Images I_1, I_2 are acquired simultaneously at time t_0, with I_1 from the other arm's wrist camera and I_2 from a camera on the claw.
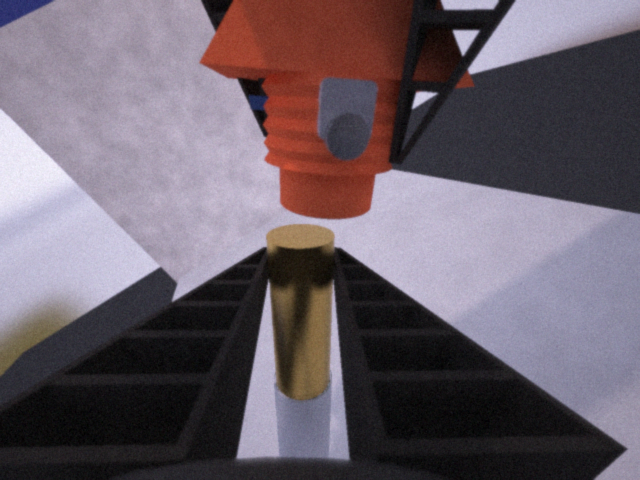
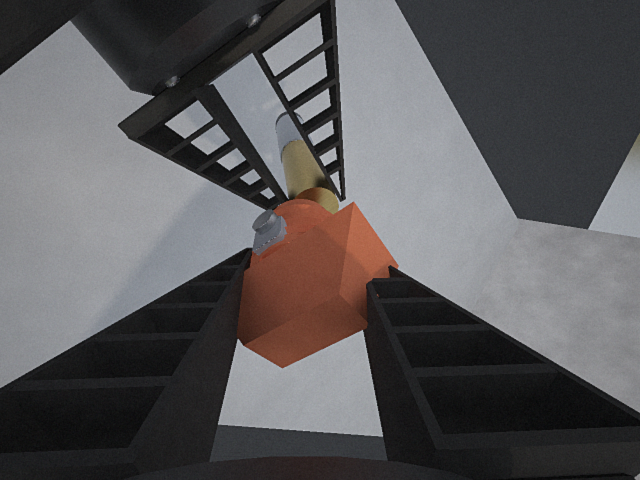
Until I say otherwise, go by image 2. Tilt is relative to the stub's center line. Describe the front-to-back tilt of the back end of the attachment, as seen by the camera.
Leaning toward the camera
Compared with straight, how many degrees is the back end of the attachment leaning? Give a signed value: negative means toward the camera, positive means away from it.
-4°
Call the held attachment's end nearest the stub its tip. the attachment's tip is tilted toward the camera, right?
no
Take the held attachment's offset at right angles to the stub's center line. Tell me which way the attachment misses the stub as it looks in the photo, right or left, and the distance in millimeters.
Left, 8.7 millimeters
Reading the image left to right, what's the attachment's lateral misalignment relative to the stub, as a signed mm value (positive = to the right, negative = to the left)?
-8.7 mm
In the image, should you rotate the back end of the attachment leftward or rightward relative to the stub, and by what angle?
Rightward, 4°
